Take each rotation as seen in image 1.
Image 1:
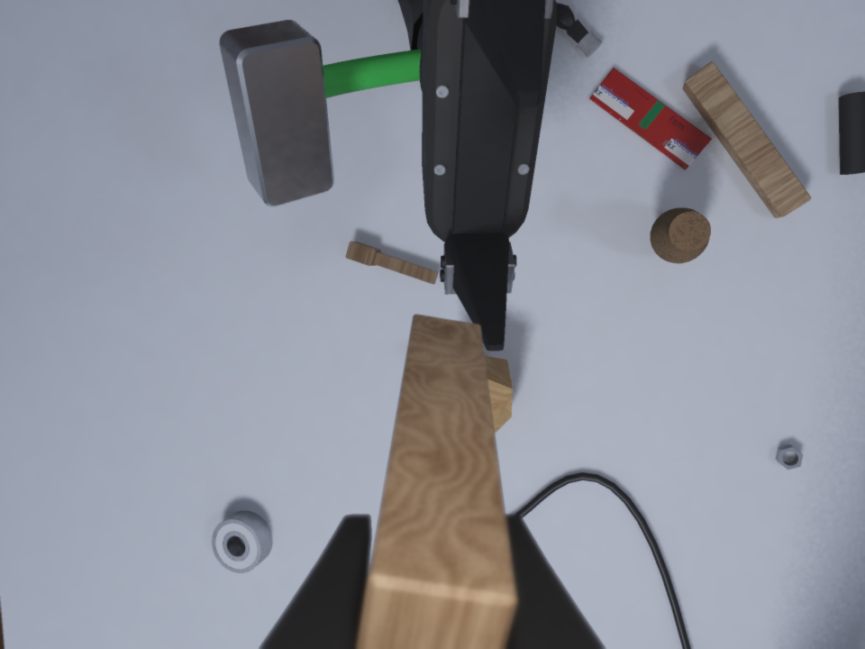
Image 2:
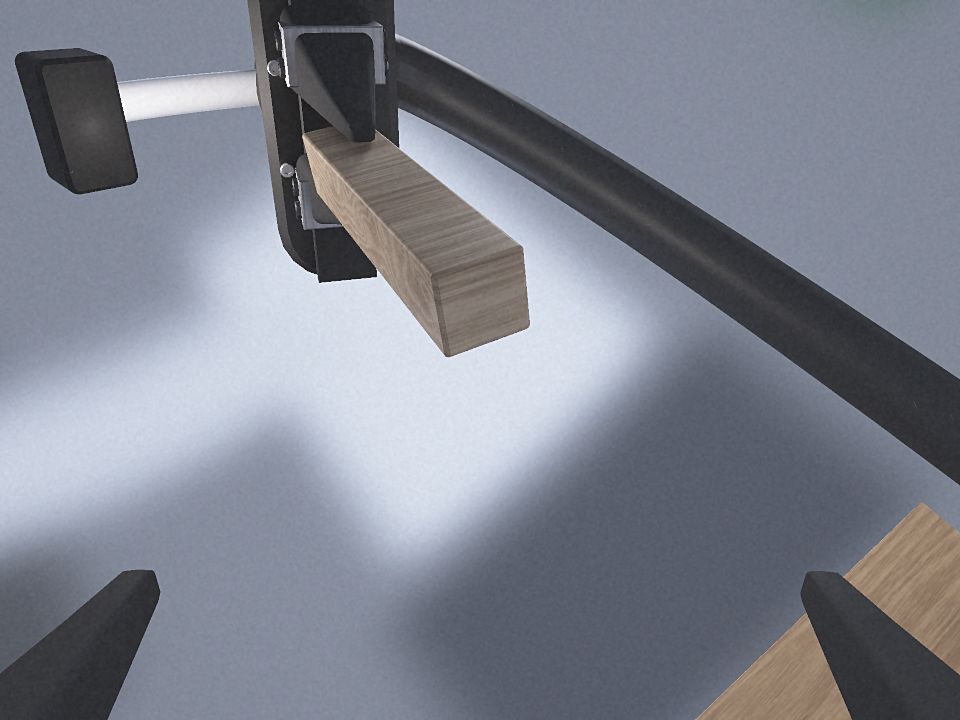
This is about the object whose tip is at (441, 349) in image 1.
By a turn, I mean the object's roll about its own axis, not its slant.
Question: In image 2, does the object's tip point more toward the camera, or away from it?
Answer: toward
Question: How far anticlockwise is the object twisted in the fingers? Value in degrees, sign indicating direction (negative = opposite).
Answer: -9
